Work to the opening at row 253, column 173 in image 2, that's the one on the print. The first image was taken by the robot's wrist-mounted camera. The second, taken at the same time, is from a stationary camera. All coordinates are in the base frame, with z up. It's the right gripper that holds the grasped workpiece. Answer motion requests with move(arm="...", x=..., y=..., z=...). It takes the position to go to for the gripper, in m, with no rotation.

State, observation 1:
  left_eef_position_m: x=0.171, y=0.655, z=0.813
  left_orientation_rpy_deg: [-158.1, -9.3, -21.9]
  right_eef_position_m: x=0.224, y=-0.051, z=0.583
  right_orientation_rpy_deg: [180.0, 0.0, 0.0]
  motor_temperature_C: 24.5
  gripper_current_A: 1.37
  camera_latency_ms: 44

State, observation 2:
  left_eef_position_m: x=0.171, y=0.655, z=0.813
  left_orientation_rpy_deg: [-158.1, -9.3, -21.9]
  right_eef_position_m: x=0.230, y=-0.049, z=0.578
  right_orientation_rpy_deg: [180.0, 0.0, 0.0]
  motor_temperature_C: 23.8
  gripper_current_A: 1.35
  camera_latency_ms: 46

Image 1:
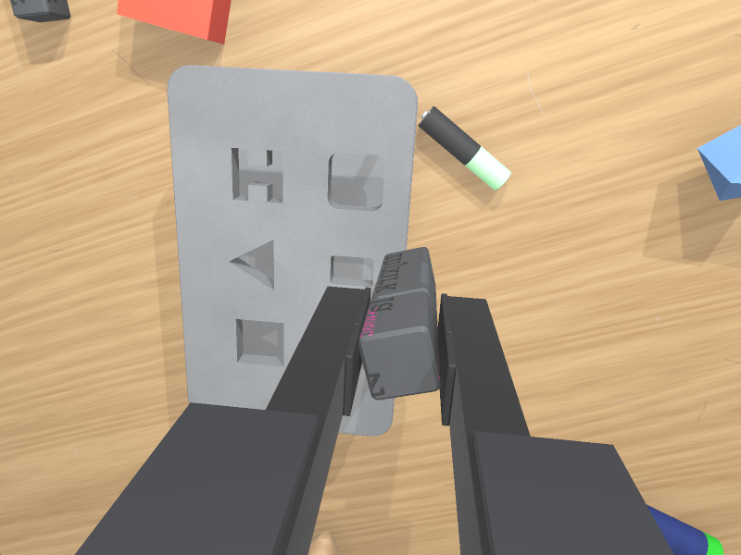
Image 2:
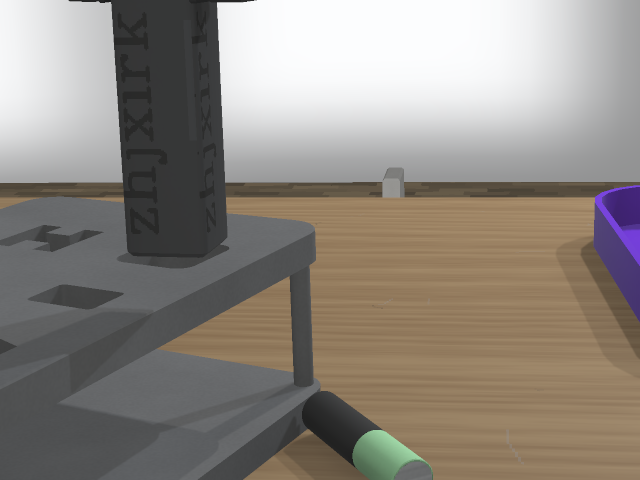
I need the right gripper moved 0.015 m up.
move(arm="right", x=0.230, y=-0.049, z=0.593)
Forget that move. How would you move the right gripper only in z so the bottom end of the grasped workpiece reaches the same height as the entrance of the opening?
move(arm="right", x=0.230, y=-0.049, z=0.567)
